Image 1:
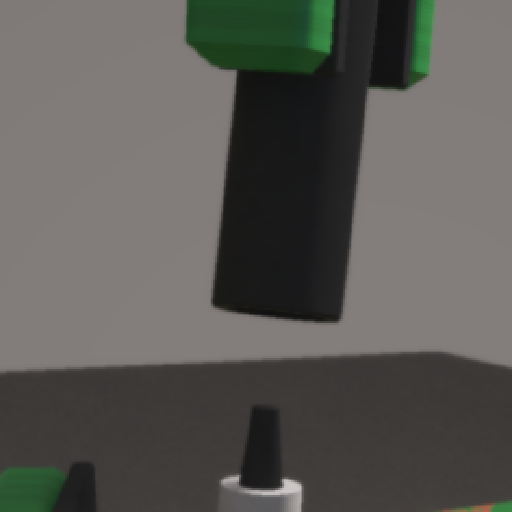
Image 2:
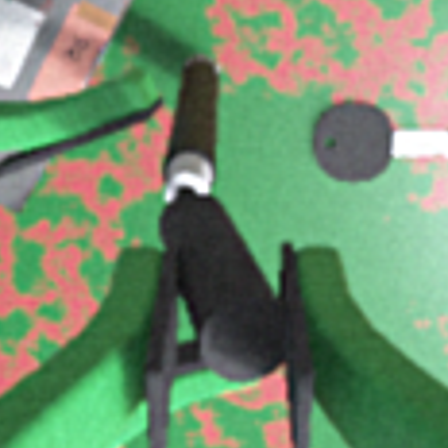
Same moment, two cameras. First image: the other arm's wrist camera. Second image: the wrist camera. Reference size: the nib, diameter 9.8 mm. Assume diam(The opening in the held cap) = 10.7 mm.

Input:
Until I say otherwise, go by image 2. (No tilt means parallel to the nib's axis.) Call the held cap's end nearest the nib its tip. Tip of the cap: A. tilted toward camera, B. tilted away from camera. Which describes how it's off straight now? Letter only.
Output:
B

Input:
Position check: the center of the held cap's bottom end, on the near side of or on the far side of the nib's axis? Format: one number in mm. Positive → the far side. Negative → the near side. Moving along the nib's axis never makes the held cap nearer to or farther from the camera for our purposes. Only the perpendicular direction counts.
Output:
-0.7

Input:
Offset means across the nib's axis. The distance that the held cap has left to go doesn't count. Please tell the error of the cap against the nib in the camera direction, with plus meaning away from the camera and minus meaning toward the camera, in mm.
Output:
-0.7 mm

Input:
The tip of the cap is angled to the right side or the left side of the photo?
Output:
It is angled to the left side.

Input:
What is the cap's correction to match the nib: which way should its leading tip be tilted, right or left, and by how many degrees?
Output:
Right, 10.7 degrees

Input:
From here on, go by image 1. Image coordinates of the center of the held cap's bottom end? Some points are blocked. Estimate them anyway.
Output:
(276, 314)

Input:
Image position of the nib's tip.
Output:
(266, 407)

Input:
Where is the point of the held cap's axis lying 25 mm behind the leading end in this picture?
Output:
(302, 79)

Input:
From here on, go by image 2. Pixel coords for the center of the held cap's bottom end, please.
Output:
(193, 224)

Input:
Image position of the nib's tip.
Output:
(184, 208)

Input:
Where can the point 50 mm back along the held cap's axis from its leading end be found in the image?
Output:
(247, 340)

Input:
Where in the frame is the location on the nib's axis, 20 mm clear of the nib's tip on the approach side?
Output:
(179, 247)

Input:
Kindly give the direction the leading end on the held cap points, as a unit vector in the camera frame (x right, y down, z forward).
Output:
[-0.19, -0.38, 0.91]

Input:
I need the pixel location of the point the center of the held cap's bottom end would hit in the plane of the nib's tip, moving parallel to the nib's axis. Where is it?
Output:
(195, 206)

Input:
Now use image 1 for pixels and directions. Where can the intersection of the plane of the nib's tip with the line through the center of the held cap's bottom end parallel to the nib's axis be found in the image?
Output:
(270, 404)

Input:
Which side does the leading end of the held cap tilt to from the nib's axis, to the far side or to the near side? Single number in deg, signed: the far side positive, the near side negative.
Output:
-11.0

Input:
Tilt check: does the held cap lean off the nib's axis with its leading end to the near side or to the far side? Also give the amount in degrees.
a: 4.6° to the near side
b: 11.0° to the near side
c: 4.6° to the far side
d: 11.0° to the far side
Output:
b

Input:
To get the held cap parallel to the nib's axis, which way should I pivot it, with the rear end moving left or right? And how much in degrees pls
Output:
left, 2.7°

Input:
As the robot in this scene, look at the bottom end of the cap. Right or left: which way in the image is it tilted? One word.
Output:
left
